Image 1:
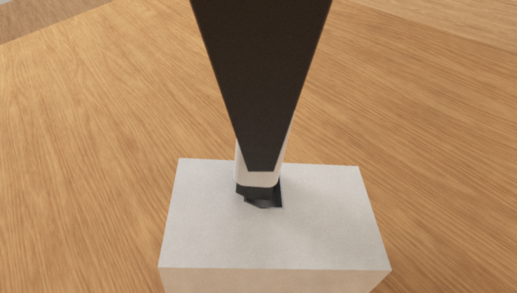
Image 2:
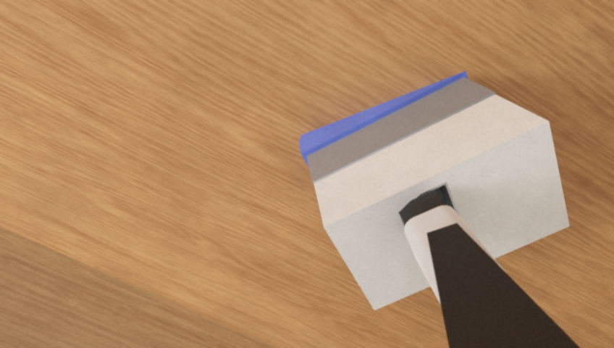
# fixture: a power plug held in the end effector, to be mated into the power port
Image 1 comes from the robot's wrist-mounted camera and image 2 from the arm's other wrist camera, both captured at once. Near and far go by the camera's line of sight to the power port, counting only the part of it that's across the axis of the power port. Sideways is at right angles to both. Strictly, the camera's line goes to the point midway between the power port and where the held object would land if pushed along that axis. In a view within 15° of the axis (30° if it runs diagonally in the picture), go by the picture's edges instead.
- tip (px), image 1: (253, 181)

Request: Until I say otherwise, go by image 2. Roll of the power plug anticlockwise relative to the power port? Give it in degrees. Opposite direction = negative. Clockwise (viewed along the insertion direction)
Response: -2.0

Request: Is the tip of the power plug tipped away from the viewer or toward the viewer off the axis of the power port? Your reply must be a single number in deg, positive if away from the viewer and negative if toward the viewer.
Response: 0.3
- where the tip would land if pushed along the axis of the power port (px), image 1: (252, 184)
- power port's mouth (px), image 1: (263, 188)
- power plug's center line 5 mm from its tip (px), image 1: (254, 174)
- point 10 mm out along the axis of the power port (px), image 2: (444, 228)
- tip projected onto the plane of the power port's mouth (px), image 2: (420, 214)
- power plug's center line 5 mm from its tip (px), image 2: (427, 224)
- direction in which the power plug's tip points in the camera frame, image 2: [-0.10, -0.44, 0.89]
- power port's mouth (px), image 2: (433, 212)
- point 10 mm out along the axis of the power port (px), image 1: (266, 174)
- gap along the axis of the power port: 1.8 mm

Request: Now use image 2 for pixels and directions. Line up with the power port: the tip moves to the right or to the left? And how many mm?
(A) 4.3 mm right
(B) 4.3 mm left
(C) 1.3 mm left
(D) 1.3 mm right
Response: A
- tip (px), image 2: (422, 217)

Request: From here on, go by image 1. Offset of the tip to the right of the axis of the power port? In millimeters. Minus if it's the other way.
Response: -4.8
